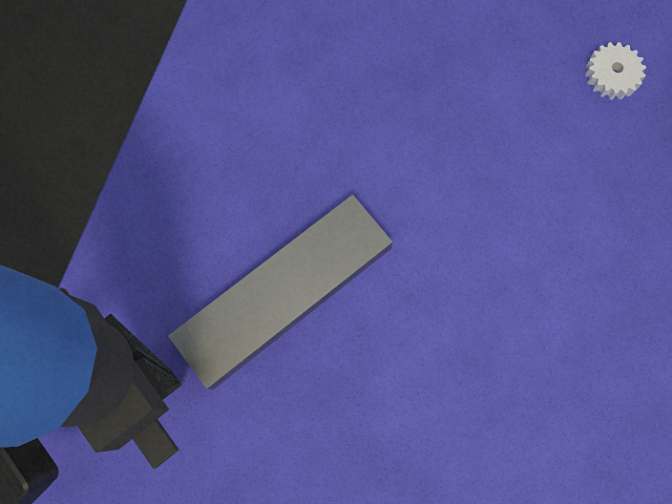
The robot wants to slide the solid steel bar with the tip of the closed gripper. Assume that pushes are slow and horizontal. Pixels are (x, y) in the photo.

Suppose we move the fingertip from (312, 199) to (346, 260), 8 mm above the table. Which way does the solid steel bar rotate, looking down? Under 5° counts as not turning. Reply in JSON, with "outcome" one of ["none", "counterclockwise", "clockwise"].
{"outcome": "clockwise"}

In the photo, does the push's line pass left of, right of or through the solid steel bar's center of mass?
Right of it

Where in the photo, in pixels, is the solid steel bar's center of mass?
(284, 290)

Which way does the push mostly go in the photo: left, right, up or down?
down
